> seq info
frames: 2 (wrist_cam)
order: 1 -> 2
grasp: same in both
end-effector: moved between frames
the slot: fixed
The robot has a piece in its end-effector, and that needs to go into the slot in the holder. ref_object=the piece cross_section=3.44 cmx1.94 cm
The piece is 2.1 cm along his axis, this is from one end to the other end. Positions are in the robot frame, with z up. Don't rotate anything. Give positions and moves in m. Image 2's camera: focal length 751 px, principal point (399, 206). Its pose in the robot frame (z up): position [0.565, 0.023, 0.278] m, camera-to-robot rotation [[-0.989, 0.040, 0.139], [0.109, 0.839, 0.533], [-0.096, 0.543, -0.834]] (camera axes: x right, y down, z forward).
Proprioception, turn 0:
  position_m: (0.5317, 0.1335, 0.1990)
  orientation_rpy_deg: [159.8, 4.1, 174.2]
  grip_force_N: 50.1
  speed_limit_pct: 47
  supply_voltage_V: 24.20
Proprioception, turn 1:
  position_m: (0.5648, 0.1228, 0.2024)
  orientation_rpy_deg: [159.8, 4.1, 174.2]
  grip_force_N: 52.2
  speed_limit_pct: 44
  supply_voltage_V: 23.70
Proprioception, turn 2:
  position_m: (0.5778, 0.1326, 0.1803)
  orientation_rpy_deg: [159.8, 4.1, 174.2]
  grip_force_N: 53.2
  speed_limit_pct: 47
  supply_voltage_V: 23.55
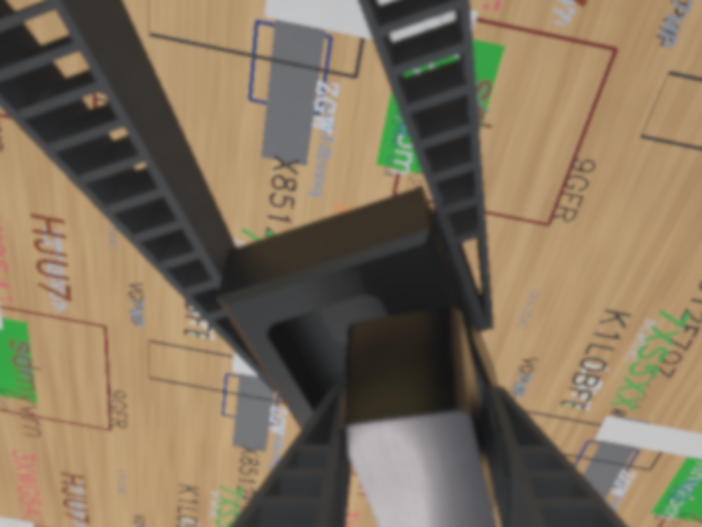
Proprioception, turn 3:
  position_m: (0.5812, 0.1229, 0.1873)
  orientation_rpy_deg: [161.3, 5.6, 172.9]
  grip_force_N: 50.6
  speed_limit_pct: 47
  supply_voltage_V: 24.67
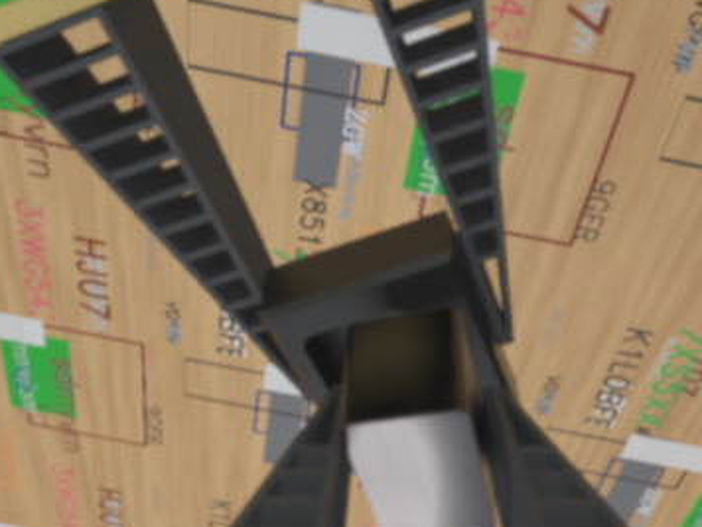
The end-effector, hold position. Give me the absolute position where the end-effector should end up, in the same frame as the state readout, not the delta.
(0.5812, 0.1229, 0.1873)
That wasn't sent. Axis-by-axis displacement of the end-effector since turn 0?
(0.0495, -0.0106, -0.0117)
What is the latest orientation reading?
[161.3, 5.6, 172.9]
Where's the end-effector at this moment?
(0.5812, 0.1229, 0.1873)
